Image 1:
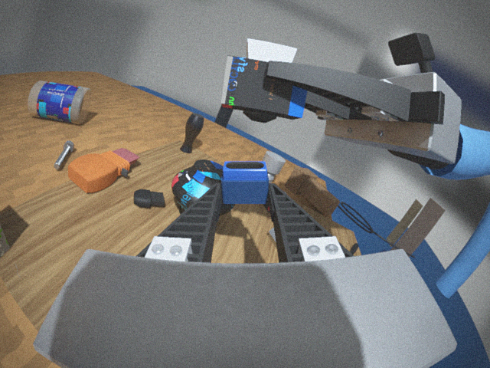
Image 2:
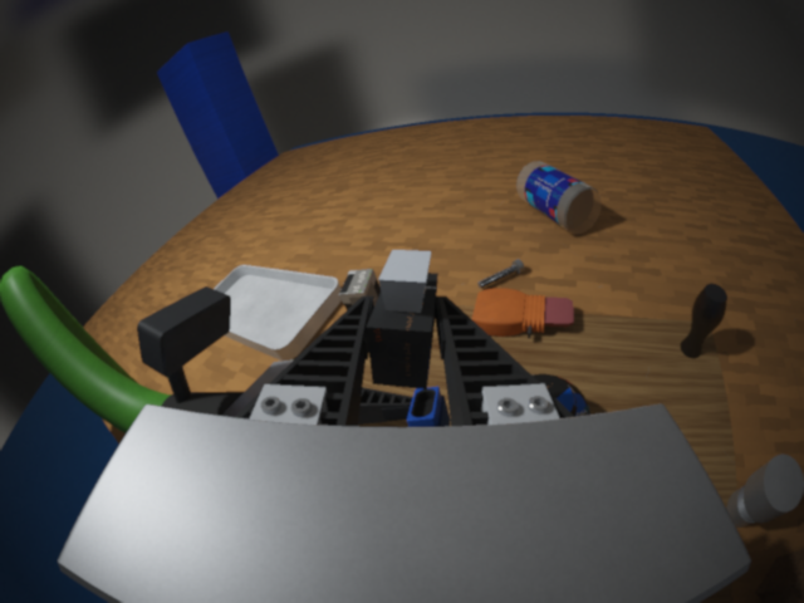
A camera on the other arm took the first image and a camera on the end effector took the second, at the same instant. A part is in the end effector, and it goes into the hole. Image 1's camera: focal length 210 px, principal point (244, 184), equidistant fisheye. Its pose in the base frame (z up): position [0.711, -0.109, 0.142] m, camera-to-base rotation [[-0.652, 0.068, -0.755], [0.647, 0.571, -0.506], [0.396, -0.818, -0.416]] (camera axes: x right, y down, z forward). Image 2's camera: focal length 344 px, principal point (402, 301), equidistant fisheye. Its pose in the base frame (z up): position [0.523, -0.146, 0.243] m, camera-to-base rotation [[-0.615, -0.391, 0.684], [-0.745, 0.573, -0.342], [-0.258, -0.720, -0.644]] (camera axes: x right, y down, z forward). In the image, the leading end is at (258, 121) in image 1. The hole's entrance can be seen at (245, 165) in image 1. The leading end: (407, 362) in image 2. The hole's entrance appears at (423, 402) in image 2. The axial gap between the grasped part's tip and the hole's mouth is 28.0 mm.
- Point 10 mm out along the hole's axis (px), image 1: (245, 150)
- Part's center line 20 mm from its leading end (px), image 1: (264, 89)
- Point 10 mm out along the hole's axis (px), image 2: (419, 386)
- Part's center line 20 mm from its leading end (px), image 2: (407, 325)
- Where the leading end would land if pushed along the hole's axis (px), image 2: (421, 411)
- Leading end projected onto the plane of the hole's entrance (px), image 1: (257, 165)

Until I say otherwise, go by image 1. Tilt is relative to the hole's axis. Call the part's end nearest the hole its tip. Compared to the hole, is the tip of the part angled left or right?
Left.

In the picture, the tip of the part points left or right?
left

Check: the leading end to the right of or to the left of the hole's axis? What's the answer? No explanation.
Right

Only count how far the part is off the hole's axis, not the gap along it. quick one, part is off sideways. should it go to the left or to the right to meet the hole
to the left

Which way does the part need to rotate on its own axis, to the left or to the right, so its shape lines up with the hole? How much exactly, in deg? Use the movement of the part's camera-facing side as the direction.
1 degree left

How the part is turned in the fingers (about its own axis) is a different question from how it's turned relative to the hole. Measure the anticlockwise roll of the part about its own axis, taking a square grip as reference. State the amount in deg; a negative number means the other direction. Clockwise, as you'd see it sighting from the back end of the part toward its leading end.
-8

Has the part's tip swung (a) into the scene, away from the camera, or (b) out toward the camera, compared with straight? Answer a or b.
b

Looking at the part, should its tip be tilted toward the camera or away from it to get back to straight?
away

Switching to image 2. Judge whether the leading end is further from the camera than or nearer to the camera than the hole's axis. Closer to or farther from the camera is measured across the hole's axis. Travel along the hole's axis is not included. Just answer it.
Nearer

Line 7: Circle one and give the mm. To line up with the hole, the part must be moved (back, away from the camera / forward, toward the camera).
Back, away from the camera, 7.6 mm
